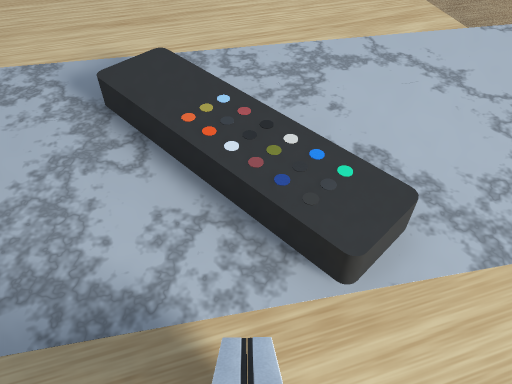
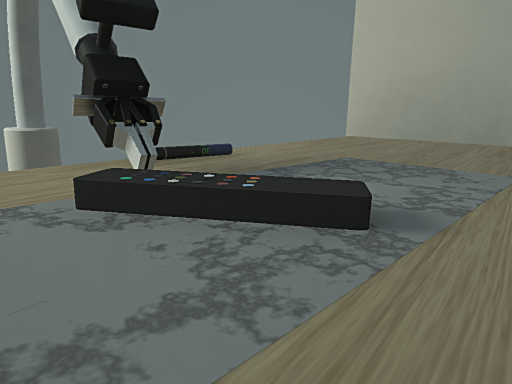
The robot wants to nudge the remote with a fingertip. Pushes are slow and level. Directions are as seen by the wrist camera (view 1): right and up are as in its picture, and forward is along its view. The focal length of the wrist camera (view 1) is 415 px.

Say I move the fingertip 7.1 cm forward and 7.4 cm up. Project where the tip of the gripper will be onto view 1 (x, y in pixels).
(249, 153)

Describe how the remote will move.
It slides, and turns counterclockwise by about 15° (seen from above).

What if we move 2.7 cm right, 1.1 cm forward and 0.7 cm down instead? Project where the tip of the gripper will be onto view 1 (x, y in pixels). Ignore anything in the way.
(328, 379)
